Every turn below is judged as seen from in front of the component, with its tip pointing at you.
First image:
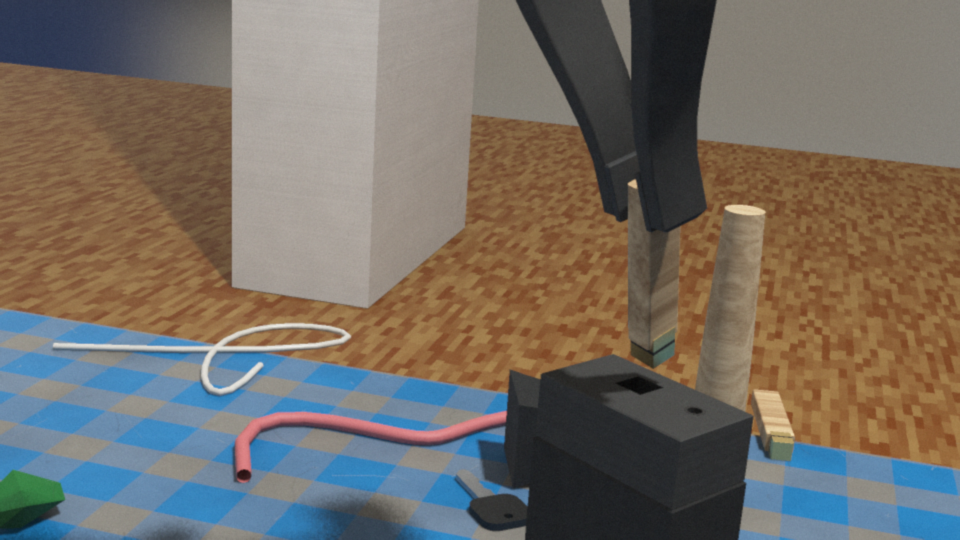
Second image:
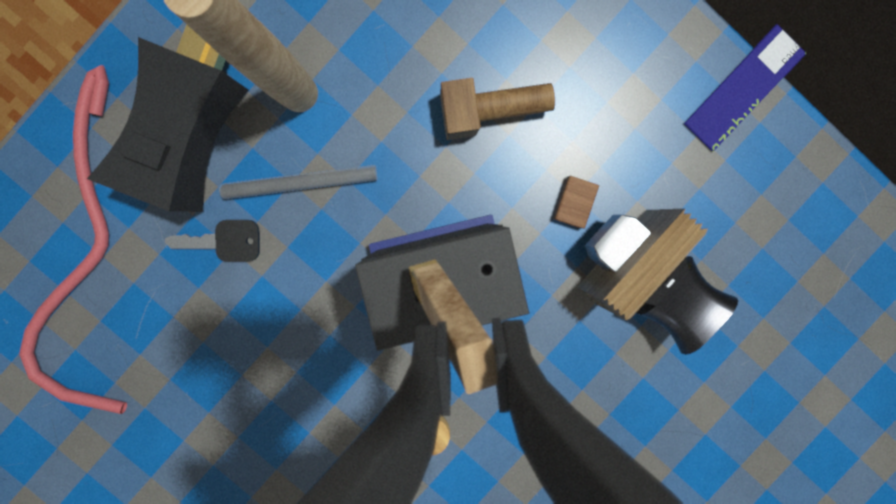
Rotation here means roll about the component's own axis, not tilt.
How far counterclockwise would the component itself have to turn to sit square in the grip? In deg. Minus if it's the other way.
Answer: +8

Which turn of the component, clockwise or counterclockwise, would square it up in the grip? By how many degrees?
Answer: counterclockwise, 8 degrees
